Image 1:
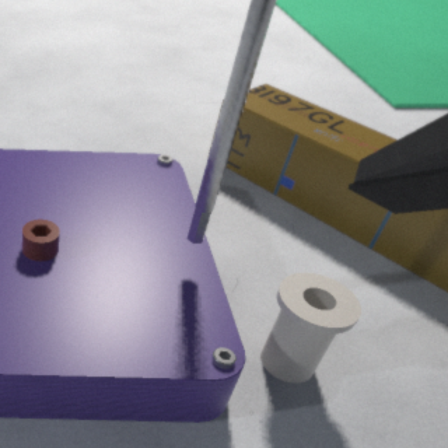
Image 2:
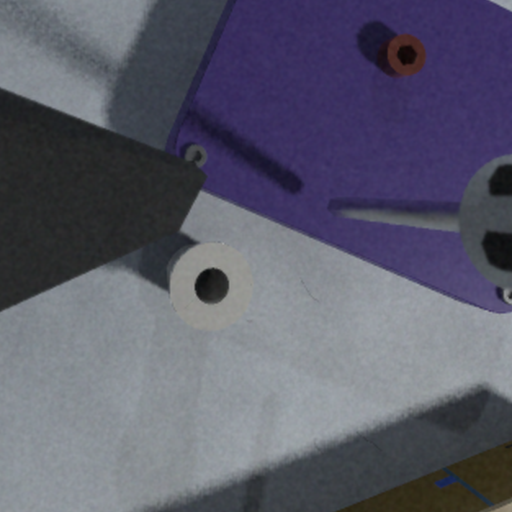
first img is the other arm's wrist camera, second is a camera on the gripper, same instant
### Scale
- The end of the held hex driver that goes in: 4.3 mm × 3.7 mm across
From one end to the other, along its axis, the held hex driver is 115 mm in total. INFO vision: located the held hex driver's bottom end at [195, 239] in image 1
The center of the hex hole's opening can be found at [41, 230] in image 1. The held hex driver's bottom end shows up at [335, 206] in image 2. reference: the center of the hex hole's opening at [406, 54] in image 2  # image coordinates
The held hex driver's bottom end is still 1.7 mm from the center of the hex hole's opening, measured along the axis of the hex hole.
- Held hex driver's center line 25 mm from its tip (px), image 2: [376, 209]
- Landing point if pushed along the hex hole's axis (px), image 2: [333, 206]
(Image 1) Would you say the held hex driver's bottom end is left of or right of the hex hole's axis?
Right
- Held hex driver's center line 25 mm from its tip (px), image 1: [220, 152]
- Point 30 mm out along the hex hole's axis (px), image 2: [469, 33]
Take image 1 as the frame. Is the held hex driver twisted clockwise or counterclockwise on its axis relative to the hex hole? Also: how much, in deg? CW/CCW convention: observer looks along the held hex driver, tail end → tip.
5° counterclockwise
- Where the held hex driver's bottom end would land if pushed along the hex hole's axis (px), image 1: [193, 244]
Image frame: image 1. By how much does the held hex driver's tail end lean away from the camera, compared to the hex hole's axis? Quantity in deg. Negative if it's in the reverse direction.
-2
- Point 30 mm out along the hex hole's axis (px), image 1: [45, 122]
